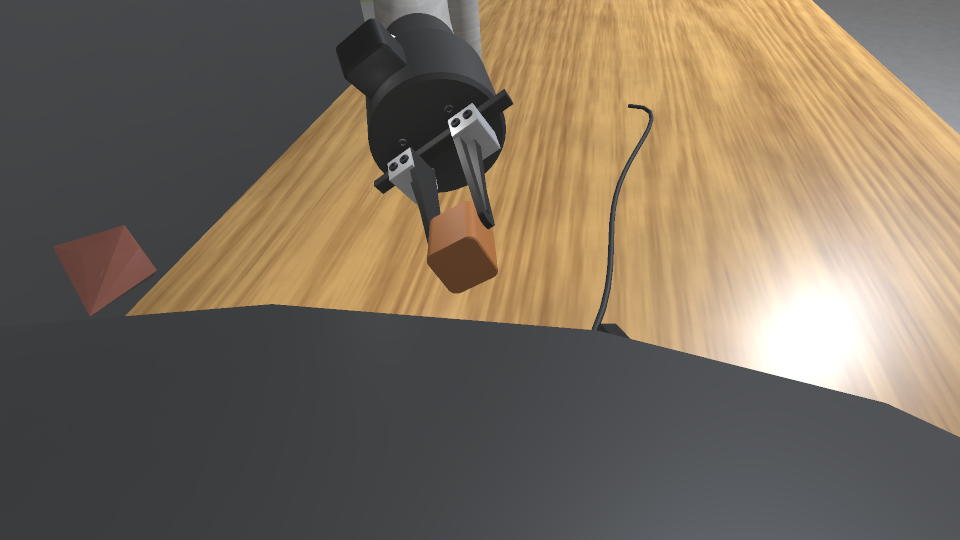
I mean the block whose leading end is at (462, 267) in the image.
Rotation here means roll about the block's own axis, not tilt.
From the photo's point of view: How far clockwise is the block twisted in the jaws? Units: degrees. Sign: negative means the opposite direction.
5
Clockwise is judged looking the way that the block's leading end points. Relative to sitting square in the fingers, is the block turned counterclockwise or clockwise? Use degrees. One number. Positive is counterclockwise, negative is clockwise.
5
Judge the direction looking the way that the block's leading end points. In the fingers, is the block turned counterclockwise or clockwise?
Counterclockwise
